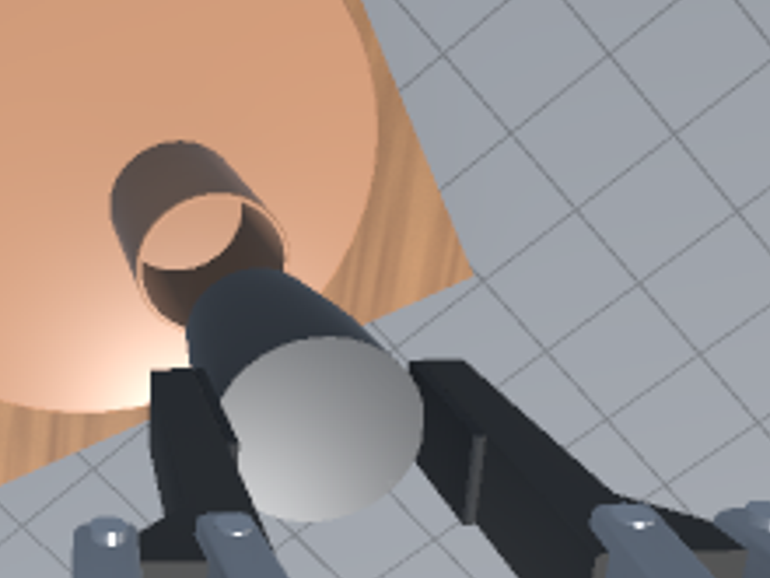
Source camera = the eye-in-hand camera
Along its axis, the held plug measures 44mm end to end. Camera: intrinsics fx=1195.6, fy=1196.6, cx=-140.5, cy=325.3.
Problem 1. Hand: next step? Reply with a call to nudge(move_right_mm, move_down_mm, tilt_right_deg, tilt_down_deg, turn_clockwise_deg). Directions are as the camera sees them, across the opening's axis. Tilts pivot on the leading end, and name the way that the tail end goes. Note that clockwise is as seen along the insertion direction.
nudge(0.0, 0.3, 0, 0, 0)

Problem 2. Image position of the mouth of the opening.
(212, 266)

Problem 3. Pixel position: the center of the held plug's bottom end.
(253, 330)

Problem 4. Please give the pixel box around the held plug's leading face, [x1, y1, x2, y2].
[186, 268, 322, 391]

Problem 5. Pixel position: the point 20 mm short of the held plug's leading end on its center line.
(279, 372)

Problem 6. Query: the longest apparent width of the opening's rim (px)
145

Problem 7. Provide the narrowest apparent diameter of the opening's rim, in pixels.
129

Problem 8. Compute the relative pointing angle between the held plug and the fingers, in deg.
0

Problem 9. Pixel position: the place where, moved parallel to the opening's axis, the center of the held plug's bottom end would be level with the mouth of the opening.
(212, 264)

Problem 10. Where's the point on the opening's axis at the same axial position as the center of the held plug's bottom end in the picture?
(253, 332)
